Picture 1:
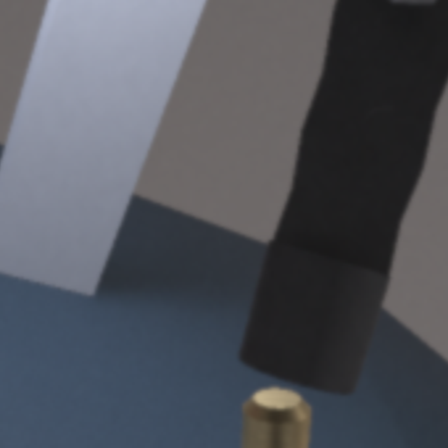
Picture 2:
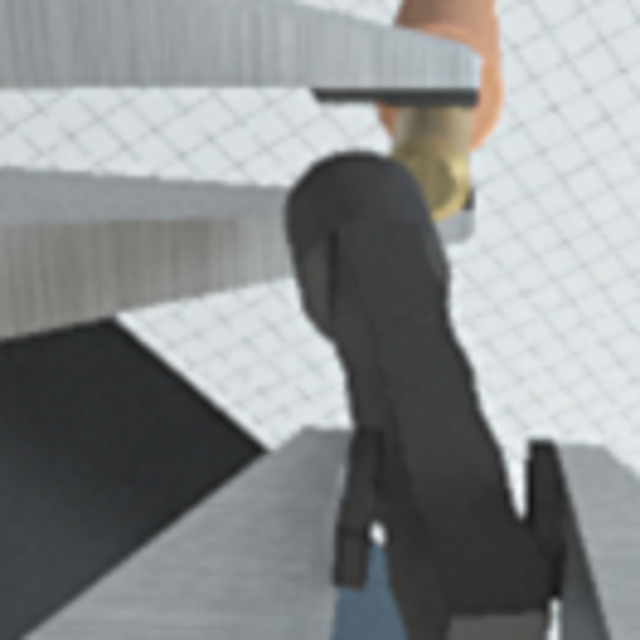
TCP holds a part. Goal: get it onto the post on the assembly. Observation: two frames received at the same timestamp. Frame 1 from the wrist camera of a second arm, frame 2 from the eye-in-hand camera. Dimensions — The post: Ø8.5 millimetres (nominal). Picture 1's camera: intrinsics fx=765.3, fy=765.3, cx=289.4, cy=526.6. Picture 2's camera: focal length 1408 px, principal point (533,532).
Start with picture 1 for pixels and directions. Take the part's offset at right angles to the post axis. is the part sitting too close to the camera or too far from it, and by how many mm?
too close to the camera, 6.4 mm
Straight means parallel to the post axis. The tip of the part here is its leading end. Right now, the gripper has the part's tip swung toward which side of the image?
Left
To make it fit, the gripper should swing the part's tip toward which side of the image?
Right
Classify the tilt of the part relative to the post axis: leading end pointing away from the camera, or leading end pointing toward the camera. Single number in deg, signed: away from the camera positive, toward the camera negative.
-13
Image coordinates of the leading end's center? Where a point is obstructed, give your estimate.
(296,375)
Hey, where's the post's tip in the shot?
(277,398)
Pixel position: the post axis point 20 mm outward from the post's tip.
(286,224)
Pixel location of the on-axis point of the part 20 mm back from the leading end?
(351,186)
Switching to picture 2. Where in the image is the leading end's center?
(355,214)
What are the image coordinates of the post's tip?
(426,183)
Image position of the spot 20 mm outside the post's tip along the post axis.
(418,243)
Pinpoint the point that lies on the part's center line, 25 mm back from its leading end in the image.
(399,367)
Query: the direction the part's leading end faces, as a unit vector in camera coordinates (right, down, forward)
[-0.24, -0.65, 0.72]
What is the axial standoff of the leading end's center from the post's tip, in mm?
5.5 mm
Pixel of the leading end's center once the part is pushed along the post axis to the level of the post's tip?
(359,199)
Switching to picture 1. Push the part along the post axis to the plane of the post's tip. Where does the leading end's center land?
(293,421)
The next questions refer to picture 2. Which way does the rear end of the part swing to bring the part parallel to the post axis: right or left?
Left
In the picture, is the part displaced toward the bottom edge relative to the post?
Yes
